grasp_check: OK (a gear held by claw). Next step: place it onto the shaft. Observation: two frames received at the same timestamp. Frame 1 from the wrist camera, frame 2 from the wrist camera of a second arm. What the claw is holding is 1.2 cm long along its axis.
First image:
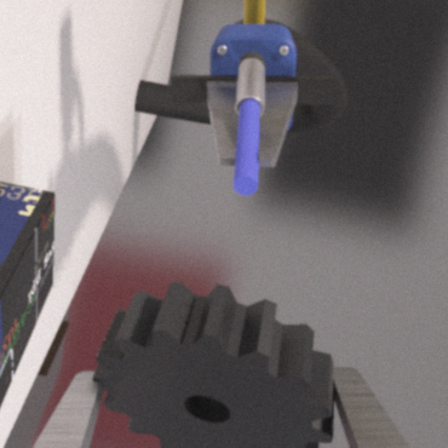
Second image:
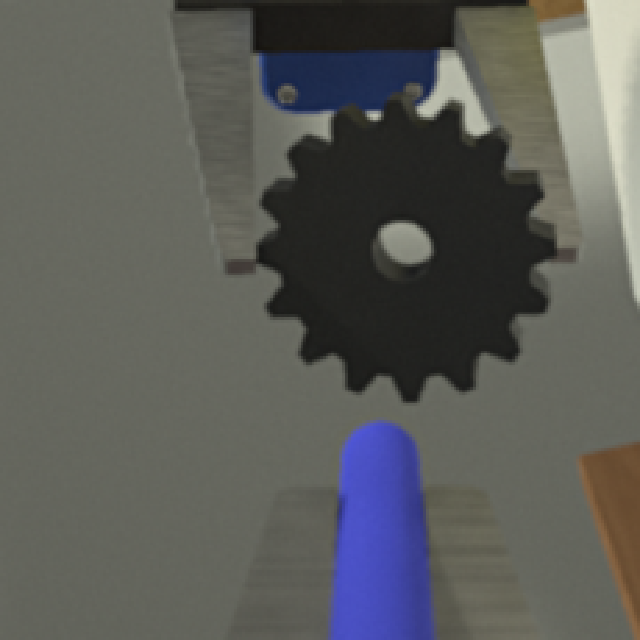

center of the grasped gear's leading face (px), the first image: [218, 359]
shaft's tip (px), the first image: [245, 185]
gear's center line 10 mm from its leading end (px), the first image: [209, 399]
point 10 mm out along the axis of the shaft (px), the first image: [244, 204]
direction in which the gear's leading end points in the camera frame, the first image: [0.24, -0.57, 0.78]
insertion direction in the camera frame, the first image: [0.11, -0.58, 0.81]
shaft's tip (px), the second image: [380, 459]
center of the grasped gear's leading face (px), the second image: [402, 252]
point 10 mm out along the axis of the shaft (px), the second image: [380, 424]
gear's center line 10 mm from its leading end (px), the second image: [407, 238]
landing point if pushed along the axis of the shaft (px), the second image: [416, 415]
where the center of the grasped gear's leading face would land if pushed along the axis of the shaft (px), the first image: [234, 174]
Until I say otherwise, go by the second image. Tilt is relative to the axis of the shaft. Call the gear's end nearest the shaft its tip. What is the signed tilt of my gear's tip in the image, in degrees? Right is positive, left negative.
-7°
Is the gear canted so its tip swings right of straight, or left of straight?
Left
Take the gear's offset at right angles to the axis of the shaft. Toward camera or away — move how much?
4.9 mm away from the camera.
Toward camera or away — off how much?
4.9 mm toward the camera.
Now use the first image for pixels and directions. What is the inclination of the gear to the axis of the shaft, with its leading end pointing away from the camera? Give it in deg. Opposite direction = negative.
0
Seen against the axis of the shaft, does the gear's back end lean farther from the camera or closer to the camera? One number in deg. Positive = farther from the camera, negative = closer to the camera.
0
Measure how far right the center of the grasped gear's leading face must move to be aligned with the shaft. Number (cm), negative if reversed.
0.43
